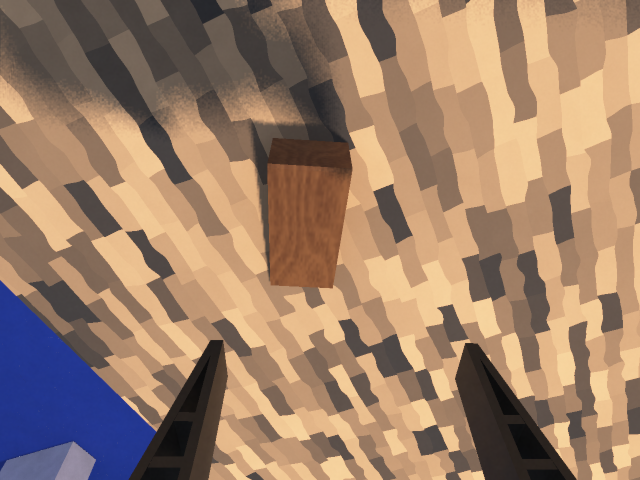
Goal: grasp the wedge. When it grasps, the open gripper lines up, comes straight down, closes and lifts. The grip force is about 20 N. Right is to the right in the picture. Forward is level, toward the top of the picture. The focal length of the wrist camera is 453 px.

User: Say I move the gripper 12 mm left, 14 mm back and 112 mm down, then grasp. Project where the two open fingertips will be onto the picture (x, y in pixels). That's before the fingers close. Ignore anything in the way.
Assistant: (241, 205) and (372, 208)

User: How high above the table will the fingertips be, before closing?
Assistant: 2 mm

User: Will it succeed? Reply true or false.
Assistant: true
